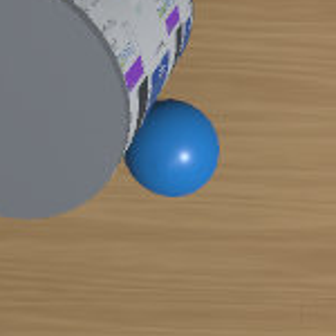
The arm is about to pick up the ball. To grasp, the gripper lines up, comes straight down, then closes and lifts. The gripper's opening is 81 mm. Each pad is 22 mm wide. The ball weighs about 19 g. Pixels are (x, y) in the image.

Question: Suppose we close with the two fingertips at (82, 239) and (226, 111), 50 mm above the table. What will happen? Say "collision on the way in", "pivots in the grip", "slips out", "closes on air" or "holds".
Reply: closes on air
